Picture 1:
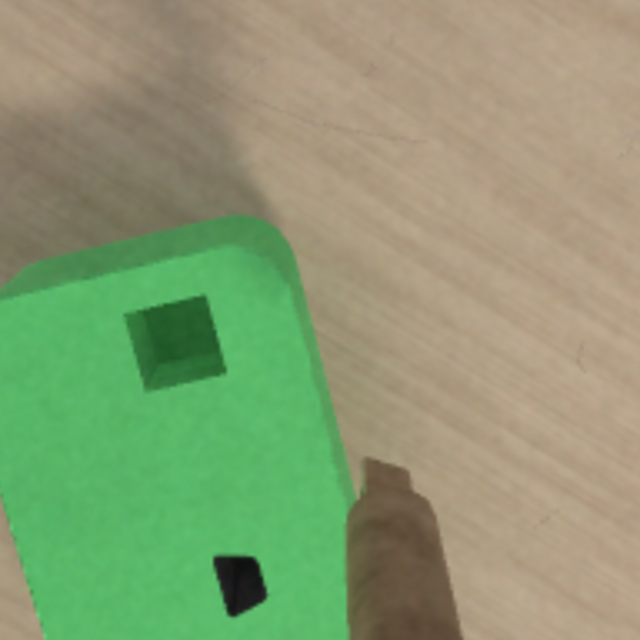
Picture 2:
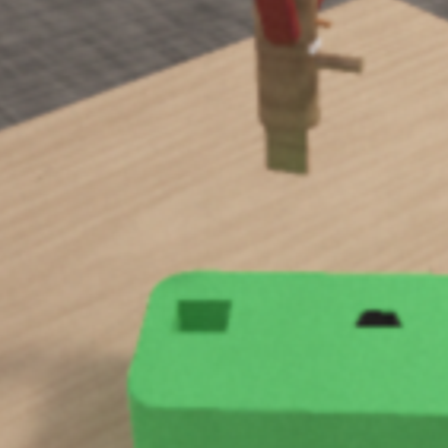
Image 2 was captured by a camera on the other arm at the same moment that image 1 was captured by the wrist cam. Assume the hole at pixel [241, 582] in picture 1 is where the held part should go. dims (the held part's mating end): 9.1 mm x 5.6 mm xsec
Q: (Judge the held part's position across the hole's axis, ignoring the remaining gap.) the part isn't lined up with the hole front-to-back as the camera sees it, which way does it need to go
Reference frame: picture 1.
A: back, away from the camera

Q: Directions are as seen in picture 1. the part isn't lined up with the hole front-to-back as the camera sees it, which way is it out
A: forward, toward the camera

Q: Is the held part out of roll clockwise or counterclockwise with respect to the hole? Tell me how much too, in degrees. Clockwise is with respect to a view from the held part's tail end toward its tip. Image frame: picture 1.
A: clockwise, 14.5 degrees

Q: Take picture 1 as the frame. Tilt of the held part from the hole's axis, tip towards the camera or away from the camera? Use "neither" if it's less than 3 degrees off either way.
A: neither

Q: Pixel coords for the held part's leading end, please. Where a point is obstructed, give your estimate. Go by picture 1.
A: (384, 493)

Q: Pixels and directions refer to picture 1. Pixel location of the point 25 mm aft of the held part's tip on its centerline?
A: (400, 617)

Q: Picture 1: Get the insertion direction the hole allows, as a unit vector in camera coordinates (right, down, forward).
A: [-0.01, -0.16, 0.99]

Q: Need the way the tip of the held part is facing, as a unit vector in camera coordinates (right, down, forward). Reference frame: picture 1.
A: [-0.01, -0.16, 0.99]

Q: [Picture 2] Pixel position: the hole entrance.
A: (378, 319)

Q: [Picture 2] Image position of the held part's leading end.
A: (291, 166)

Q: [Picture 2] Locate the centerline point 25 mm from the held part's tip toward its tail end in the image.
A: (287, 56)

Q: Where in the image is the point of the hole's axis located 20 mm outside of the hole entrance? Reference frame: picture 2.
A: (378, 234)

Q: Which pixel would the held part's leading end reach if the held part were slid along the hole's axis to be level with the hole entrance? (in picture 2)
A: (294, 252)

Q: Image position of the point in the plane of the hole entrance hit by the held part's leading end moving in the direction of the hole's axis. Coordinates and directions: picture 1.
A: (375, 421)
